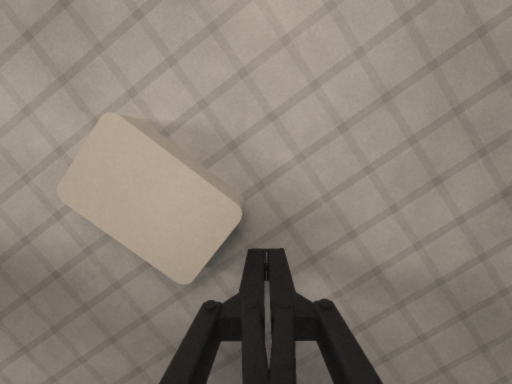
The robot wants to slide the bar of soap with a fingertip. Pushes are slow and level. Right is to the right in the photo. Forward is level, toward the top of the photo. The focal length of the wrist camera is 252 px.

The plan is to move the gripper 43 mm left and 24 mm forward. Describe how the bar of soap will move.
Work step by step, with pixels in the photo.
The push goes from [266, 257] to [188, 215].
In the photo, it goes mostly left.
The center of mass is at [159, 198].
The push's line passes through the center of mass.
Pushing left, through the center of mass, slides it with almost no turn.
Answer: It slides along with almost no turn.

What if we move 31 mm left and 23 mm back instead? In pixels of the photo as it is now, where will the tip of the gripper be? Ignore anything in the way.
[211, 293]

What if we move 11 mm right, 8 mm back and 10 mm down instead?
[283, 263]
